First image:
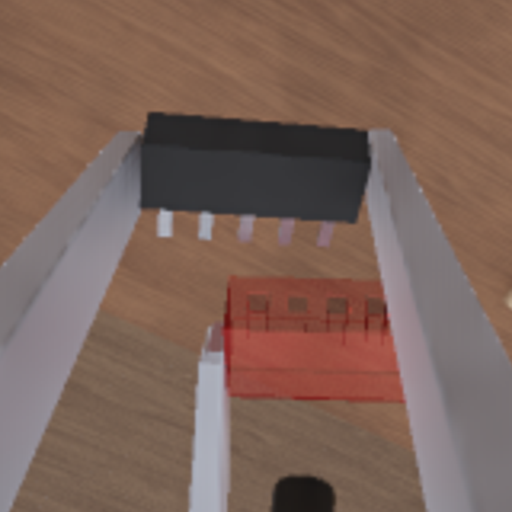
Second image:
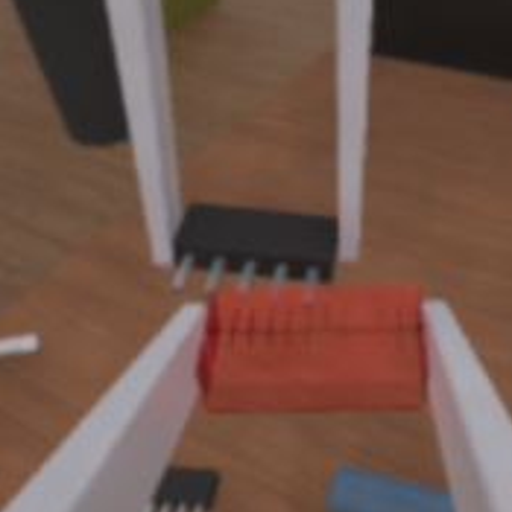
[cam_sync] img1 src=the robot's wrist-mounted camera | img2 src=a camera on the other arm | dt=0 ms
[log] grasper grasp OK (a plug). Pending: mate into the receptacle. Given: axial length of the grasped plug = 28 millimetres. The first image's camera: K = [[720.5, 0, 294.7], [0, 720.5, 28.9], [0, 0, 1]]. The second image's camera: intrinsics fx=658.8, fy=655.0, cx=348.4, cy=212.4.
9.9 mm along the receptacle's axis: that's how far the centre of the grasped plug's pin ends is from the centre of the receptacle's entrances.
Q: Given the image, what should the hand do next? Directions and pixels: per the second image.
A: Swing the plug's back end 7 degrees to the left and 4 degrees further from the camera, pivoting on its leading end. Roll it 3 degrees clockwise, as seen from its back end. Move the plug 17.7 mm to the right and 10.6 mm nearer to the camera. Then guide it straight in.
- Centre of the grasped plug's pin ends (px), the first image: (244, 236)
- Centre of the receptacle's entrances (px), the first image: (337, 303)
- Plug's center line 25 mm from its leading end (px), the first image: (257, 147)
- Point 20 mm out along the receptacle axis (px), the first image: (342, 233)
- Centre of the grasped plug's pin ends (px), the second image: (241, 297)
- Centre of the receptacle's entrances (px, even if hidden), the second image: (317, 305)
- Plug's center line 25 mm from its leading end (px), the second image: (263, 227)
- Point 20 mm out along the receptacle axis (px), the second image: (319, 245)
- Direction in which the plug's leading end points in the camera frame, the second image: [-0.12, 0.67, -0.73]
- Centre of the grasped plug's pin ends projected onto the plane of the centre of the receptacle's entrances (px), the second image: (236, 328)
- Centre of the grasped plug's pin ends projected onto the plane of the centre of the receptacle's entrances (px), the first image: (245, 269)
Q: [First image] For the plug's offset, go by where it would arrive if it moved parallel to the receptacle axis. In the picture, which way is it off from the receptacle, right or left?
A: left
